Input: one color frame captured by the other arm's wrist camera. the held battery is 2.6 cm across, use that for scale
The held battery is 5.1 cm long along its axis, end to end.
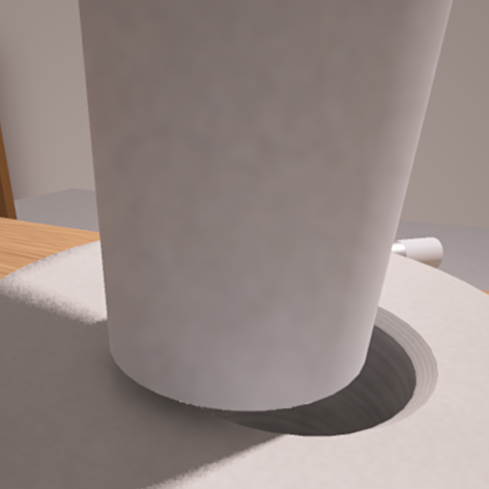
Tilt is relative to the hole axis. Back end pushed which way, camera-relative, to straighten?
Toward the camera.

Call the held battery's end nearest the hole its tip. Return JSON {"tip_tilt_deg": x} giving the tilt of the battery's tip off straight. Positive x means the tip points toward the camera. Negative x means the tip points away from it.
{"tip_tilt_deg": 3}

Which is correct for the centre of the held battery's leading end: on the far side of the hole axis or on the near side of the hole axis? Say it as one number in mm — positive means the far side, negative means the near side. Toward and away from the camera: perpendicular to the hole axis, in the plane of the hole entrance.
-2.8

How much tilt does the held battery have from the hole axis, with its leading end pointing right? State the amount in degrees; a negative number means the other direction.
0
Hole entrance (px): [287, 341]
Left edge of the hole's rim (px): [167, 329]
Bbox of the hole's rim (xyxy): [164, 287, 420, 424]
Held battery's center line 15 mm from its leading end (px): [244, 188]
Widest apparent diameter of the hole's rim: 257 px
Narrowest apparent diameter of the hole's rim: 133 px
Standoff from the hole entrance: 1.4 mm
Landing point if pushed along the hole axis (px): [233, 349]
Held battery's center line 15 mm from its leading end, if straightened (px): [244, 190]
